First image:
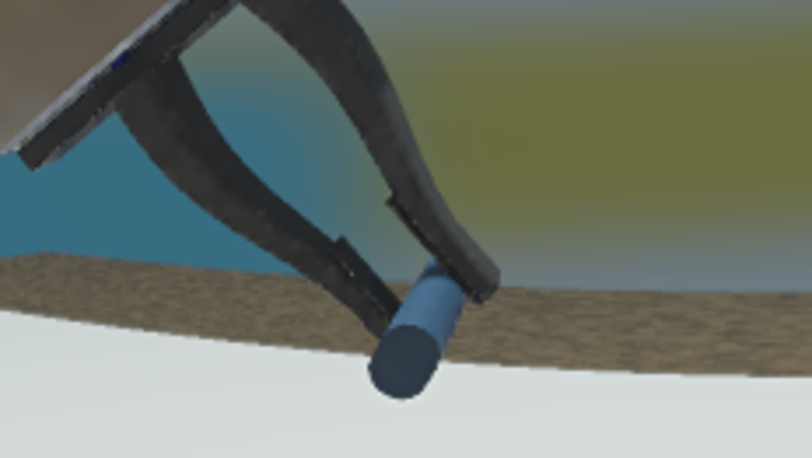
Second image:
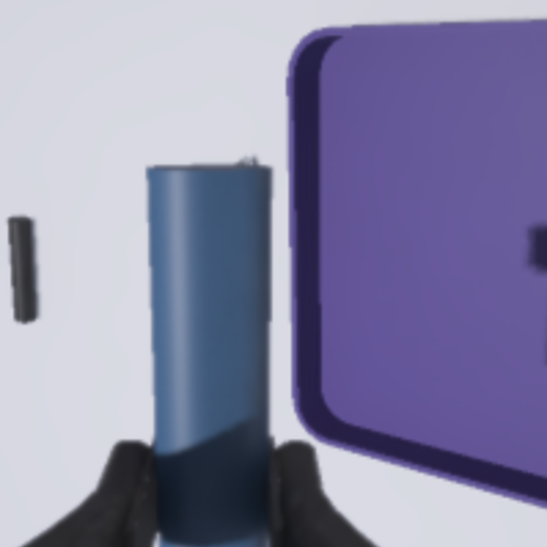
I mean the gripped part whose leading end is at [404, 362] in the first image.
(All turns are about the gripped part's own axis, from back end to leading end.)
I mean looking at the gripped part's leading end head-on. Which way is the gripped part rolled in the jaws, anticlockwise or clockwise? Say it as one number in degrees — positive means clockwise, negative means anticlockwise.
-19
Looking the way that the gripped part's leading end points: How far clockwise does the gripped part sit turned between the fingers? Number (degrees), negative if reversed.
19
